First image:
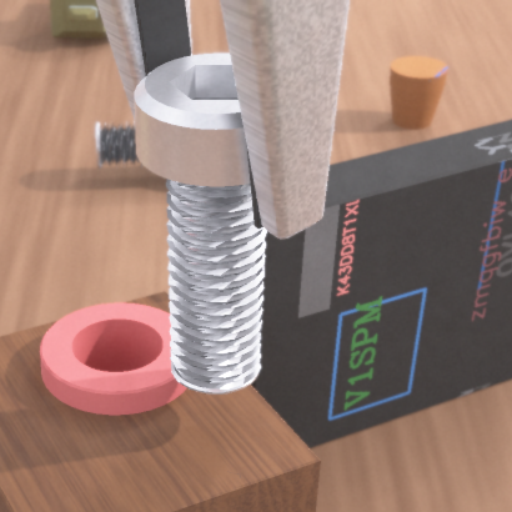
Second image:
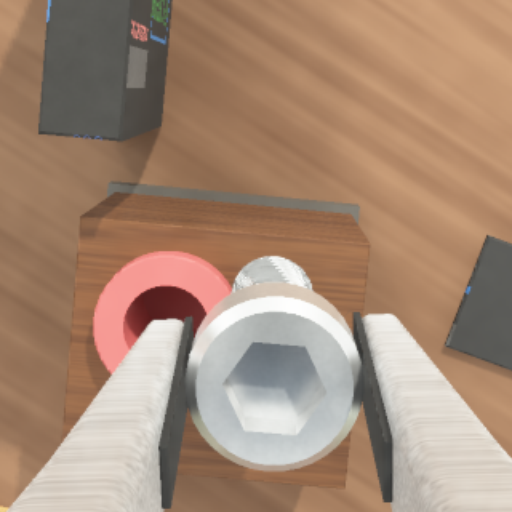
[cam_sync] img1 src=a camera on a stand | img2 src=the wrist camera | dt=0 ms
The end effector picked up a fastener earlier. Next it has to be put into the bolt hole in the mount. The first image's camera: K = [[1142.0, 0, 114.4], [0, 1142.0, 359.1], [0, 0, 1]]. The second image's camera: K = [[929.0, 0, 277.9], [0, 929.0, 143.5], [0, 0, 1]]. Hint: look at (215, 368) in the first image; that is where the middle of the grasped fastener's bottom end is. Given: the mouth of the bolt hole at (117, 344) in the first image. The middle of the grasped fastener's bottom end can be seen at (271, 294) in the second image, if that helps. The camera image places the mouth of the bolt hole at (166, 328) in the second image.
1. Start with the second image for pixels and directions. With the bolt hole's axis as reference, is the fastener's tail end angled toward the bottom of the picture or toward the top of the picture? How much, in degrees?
1.1° down

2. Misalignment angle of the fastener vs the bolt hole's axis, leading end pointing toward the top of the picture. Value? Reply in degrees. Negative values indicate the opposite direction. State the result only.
1.1

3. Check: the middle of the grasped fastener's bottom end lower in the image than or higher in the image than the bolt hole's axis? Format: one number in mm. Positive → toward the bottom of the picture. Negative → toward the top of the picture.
-7.7

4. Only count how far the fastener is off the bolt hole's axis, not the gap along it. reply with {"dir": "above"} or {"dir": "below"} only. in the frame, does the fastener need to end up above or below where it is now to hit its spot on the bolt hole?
{"dir": "below"}
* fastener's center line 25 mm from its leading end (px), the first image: (216, 245)
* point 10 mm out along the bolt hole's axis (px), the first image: (115, 299)
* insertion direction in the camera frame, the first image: [0.03, 0.81, 0.59]
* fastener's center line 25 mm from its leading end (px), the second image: (272, 331)
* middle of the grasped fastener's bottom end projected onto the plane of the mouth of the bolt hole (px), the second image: (271, 289)
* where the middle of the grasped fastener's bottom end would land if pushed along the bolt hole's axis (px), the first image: (214, 389)
